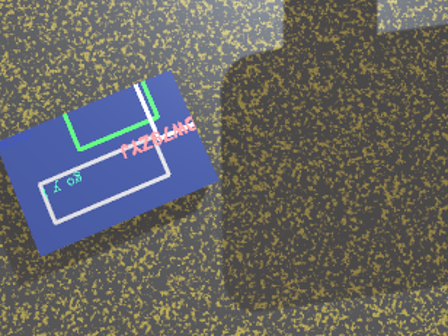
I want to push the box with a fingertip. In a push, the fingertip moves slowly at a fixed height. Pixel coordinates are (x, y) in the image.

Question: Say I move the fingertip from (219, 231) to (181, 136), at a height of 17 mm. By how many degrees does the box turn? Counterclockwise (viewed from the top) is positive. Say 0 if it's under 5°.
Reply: 29
